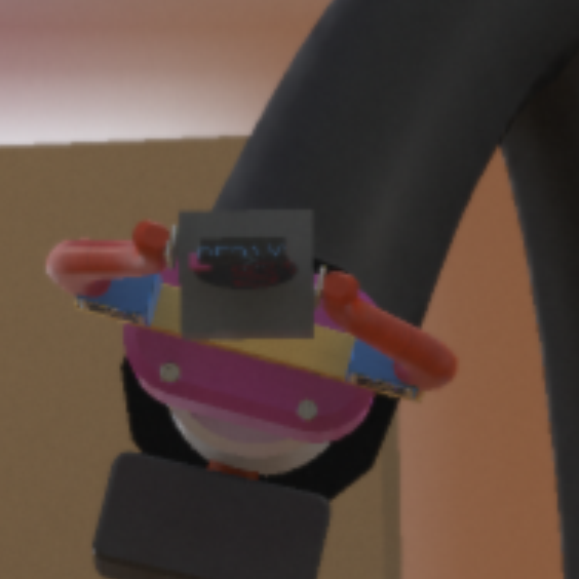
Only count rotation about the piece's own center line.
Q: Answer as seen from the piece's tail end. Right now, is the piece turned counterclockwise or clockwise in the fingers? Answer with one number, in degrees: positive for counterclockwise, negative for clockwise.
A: -16
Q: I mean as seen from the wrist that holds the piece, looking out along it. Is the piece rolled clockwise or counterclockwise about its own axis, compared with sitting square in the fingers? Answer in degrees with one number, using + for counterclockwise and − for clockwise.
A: -16
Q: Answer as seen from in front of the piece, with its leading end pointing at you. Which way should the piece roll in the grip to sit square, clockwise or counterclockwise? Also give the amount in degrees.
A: 16° clockwise
